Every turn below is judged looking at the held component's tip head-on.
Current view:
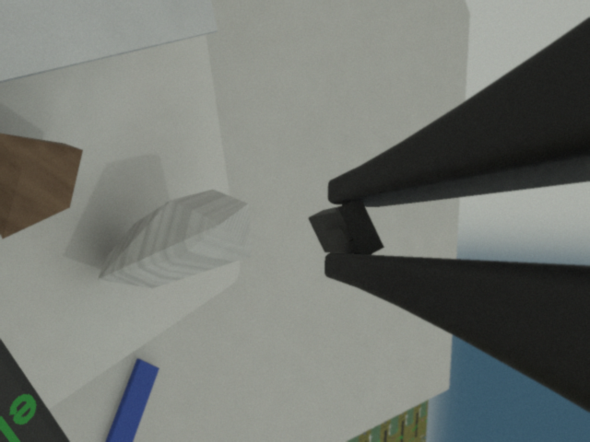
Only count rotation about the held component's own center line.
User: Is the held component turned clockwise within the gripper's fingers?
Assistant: yes
